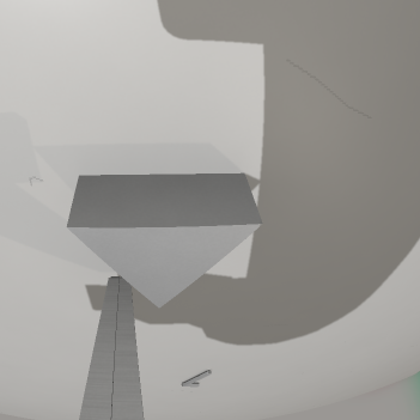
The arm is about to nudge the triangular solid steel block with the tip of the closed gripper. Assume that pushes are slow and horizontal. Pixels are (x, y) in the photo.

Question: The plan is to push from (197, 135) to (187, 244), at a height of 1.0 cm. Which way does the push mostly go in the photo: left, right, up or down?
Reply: down

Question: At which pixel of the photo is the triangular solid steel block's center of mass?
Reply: (162, 233)

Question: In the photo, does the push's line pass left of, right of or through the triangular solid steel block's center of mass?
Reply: Right of it

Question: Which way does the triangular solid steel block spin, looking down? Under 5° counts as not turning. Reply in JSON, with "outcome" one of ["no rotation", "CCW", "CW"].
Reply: {"outcome": "CW"}
